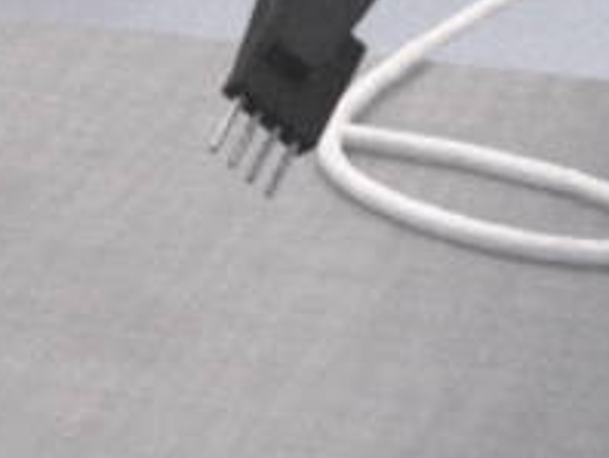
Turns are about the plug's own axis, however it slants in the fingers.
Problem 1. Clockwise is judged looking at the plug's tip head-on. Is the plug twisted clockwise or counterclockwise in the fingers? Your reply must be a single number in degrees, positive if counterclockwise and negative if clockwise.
-8
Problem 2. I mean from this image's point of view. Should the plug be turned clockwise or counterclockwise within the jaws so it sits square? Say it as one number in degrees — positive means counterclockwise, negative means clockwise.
8
